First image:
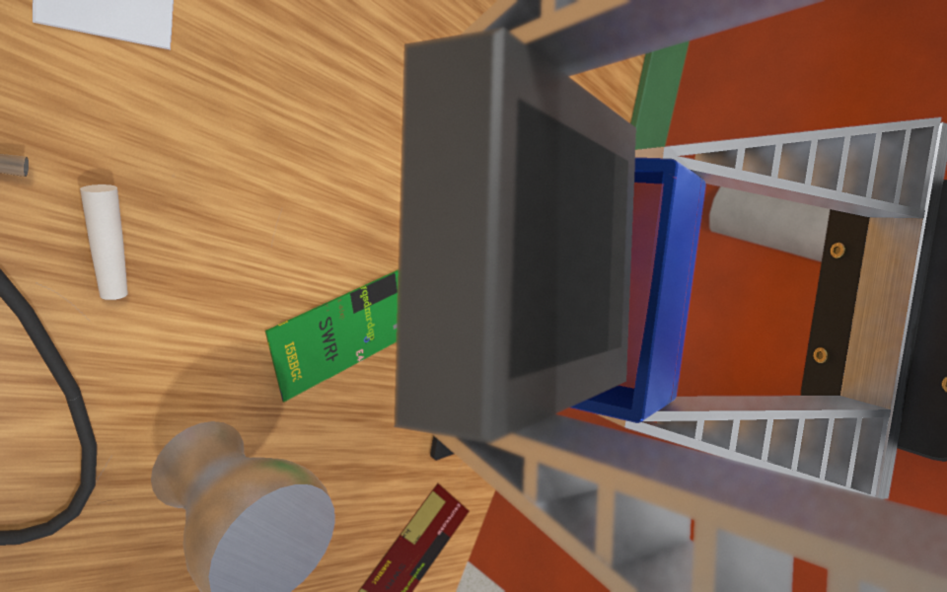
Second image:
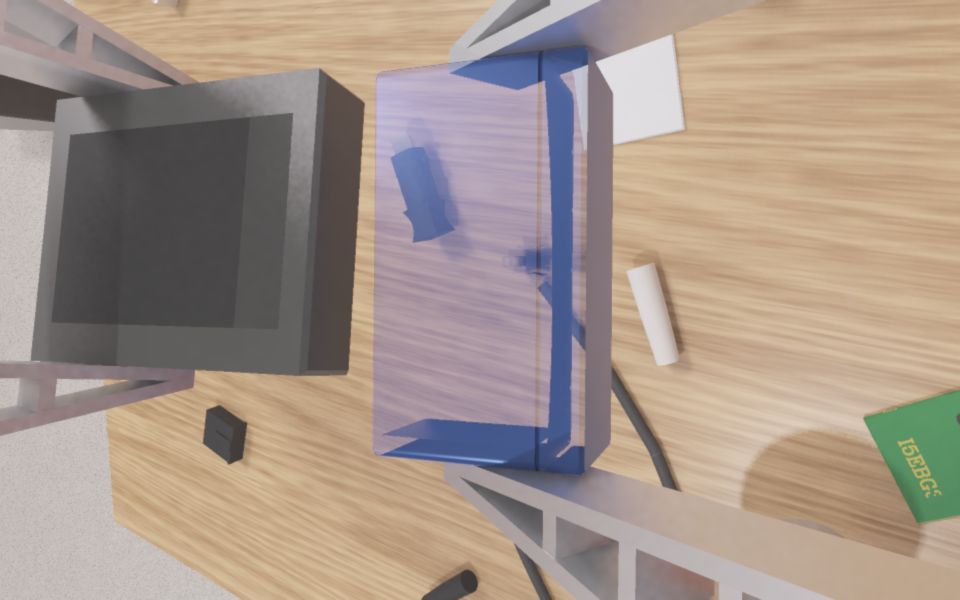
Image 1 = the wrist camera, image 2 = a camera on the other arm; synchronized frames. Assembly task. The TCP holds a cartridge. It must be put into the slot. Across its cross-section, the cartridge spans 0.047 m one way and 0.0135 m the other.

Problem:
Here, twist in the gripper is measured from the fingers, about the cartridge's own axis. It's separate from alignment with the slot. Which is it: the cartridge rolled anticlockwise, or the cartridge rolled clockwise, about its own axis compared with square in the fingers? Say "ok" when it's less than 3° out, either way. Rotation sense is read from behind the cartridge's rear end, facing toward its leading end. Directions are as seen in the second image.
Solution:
ok
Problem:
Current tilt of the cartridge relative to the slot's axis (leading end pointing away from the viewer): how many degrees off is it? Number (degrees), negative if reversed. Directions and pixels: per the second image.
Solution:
1
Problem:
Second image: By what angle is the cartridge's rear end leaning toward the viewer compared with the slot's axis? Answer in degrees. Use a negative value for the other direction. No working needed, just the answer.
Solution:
1
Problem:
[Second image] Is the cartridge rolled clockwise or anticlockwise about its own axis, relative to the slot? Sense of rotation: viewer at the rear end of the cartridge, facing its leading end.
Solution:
Anticlockwise
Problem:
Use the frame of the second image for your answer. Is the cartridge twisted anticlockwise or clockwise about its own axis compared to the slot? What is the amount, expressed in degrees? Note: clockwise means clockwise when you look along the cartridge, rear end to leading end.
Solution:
5° anticlockwise
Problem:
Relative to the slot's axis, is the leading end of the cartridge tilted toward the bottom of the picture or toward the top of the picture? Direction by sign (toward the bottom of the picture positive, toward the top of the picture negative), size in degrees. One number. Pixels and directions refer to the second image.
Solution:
0
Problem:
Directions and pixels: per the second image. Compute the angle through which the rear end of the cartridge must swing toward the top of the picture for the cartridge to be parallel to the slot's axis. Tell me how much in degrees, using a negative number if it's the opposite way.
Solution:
0
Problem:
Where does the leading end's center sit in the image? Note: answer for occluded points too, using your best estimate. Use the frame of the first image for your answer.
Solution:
[597, 255]
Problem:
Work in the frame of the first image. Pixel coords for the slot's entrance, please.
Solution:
[611, 287]
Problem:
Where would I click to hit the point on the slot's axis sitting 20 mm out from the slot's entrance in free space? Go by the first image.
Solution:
[576, 288]
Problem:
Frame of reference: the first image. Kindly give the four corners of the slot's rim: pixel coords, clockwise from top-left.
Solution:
[591, 168], [663, 171], [631, 409], [562, 394]
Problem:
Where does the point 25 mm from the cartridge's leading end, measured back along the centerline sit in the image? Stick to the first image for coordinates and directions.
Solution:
[547, 249]
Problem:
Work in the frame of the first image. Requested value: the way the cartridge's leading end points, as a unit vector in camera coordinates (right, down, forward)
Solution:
[0.48, -0.02, 0.88]
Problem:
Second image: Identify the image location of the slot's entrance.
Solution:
[406, 266]
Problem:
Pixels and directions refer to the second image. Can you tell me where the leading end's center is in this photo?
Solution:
[338, 227]
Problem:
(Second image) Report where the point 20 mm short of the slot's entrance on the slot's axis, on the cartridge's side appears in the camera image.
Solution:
[296, 268]
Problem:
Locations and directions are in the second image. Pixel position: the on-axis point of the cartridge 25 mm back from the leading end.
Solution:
[211, 231]
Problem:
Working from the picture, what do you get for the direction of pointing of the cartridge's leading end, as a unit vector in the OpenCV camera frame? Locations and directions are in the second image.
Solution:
[0.94, 0.01, -0.34]
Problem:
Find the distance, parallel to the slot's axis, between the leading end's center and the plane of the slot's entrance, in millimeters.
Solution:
12.0 mm
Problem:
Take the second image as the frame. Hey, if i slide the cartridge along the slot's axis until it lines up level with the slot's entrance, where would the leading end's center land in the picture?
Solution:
[405, 225]
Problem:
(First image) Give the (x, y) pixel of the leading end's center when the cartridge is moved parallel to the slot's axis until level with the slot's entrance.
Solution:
[616, 257]
